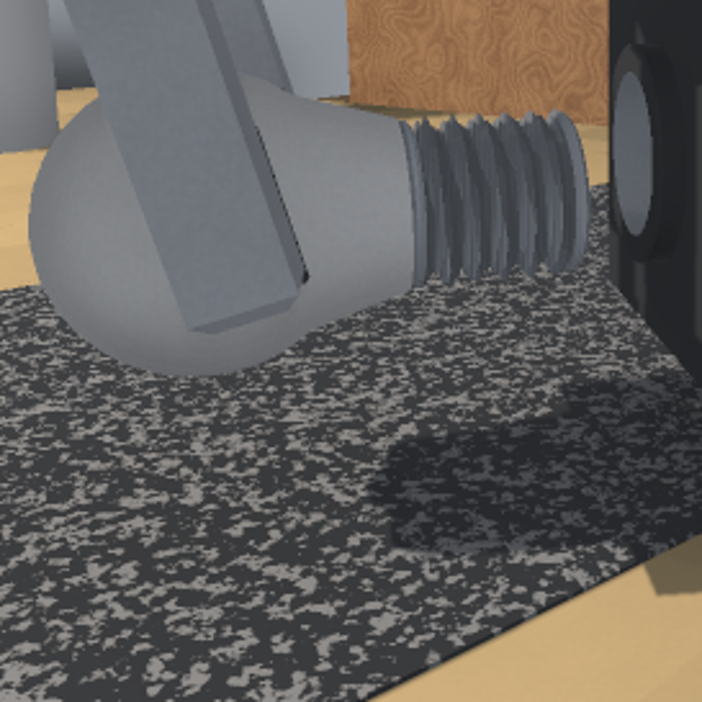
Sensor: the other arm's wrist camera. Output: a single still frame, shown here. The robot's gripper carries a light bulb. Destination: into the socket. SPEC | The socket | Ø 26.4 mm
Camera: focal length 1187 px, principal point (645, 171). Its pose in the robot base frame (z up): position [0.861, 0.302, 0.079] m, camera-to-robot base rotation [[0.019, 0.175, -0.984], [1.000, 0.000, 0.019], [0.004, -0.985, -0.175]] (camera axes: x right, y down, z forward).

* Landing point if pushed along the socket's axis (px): (638, 187)
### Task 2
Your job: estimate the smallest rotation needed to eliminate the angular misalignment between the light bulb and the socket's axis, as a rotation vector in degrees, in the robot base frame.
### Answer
[-1, 0, -4]
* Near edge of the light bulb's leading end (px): (589, 190)
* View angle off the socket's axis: 76°
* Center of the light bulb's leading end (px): (569, 190)
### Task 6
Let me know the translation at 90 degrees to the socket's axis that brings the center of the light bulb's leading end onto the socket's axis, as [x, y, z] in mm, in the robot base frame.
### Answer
[-4.3, -1.0, 4.7]
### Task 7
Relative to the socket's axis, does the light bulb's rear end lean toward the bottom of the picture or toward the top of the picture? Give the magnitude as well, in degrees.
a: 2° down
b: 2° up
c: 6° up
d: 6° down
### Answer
a
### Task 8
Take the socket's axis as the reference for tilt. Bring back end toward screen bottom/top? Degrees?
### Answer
Toward screen top, 2°
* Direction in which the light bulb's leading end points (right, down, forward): [0.95, -0.07, 0.31]
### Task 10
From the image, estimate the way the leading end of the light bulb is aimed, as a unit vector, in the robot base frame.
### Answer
[-0.30, 0.95, 0.02]
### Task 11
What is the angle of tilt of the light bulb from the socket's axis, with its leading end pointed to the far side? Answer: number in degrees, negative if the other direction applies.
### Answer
+4
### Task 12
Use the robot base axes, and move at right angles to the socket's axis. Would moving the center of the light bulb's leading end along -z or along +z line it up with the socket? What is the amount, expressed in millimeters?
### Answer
4.7 mm +z
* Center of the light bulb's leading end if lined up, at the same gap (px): (563, 156)
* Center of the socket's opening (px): (631, 153)
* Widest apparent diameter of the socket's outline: 163 px
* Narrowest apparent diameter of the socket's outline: 39 px
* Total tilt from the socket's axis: 4°
